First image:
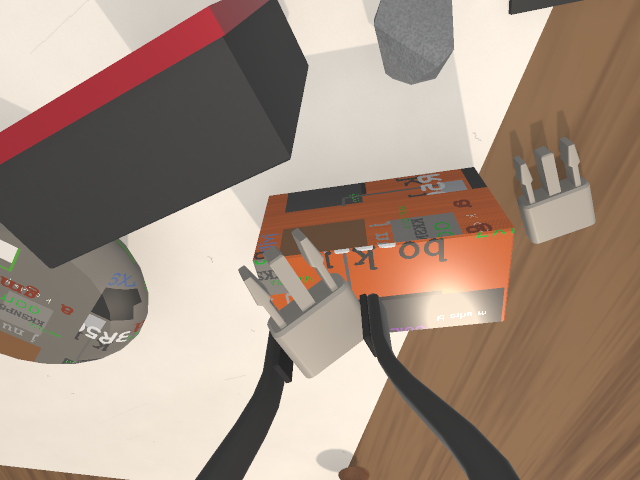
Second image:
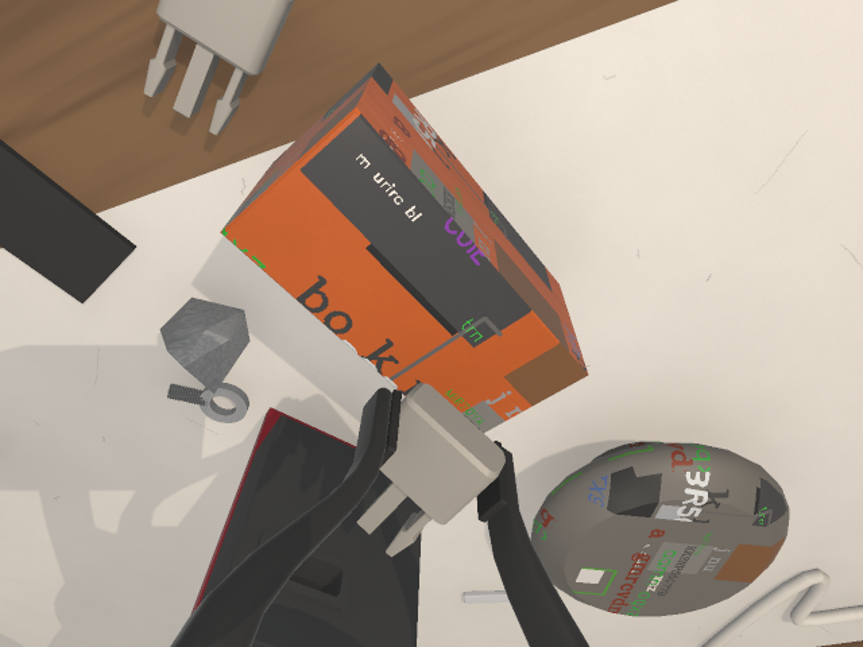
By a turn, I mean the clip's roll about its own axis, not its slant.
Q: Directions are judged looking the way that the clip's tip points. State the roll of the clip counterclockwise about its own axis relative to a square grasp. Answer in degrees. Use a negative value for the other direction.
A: -26
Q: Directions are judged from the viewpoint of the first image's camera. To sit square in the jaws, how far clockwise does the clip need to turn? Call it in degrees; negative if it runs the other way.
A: 26
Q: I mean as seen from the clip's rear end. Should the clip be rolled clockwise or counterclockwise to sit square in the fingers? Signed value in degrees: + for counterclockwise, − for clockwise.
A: 26
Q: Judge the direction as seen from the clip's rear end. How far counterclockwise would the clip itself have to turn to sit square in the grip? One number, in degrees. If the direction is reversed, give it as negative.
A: 26
